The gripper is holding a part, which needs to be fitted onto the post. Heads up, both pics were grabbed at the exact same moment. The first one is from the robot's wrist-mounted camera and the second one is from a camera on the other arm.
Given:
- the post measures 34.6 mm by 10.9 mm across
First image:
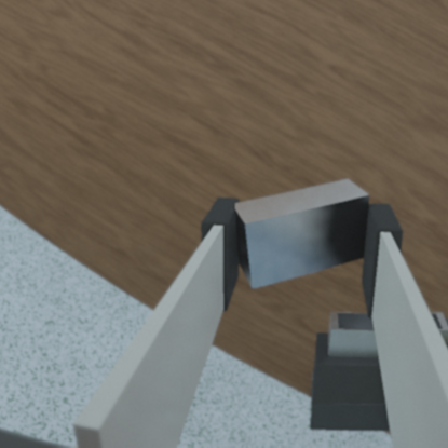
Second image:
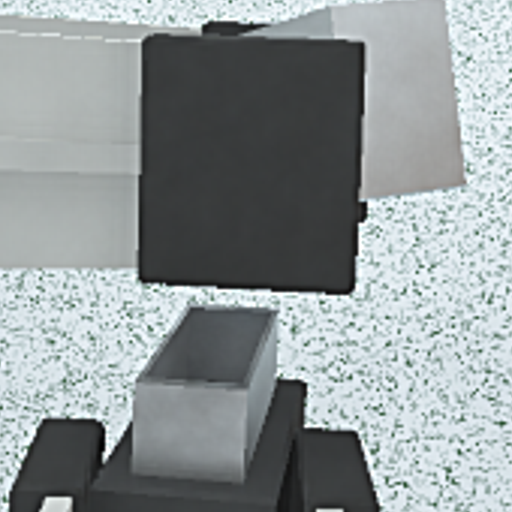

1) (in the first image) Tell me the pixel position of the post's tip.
[389, 321]
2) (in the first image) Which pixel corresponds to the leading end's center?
[304, 262]
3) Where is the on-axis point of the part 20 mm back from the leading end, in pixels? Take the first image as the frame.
[300, 204]
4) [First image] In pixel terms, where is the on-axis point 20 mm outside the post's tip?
[397, 259]
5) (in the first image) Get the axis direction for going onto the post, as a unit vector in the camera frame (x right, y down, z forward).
[-0.02, 0.99, 0.14]
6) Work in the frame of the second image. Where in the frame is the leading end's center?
[350, 193]
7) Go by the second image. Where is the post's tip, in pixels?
[214, 341]
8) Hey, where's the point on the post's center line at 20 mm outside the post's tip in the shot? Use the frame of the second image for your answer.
[220, 154]
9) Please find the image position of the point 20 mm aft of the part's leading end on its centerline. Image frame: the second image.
[331, 29]
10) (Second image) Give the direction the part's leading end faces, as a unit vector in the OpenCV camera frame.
[0.12, 0.99, 0.05]
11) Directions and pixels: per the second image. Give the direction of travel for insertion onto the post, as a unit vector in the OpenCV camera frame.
[-0.02, 0.98, 0.17]
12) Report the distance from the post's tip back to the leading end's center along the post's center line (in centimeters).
1.28 cm
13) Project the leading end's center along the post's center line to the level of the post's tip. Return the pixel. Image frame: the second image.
[345, 296]
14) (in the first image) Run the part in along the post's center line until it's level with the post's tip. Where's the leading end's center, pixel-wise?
[302, 299]
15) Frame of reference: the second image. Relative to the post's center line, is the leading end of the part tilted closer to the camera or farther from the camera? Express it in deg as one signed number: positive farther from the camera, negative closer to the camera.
-6
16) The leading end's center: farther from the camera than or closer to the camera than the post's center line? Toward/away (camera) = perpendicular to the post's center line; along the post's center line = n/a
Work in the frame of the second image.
farther
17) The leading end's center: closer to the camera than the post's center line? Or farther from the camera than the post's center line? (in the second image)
farther
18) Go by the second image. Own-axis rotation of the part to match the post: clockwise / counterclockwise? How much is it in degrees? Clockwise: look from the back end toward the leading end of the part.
clockwise, 23 degrees
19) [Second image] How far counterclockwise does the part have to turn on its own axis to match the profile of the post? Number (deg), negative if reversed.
-23
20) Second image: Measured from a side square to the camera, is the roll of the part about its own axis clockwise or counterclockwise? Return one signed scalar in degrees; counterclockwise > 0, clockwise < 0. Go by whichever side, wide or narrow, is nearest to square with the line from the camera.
21
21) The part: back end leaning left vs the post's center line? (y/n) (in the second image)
yes
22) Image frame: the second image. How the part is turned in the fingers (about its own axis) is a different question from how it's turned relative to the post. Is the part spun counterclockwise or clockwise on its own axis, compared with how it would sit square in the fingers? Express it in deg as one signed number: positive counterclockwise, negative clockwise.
24
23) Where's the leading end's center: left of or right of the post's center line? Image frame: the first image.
left
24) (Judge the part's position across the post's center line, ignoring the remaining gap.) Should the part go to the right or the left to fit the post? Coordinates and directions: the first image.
It should go to the right.
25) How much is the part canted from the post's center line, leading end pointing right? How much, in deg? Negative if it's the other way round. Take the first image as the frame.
4
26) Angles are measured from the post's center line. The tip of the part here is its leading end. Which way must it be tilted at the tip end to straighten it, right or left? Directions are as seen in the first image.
left
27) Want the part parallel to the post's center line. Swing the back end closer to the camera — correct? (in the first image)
no
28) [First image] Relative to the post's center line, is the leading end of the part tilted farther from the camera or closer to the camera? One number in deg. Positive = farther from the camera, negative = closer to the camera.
10
